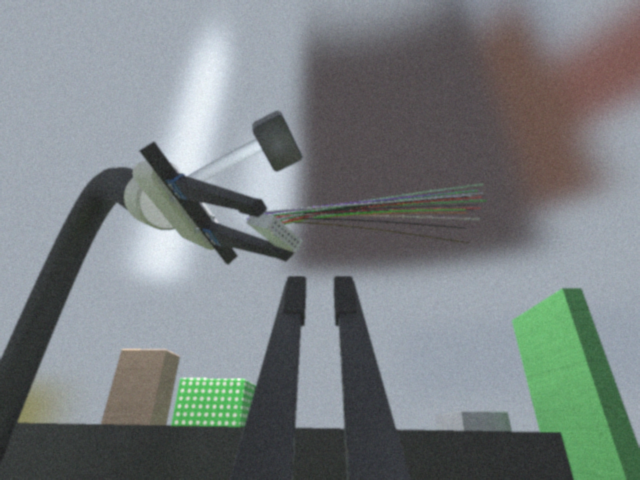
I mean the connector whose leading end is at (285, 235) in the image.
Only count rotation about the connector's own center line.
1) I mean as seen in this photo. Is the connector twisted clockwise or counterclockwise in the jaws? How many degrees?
16.8° counterclockwise
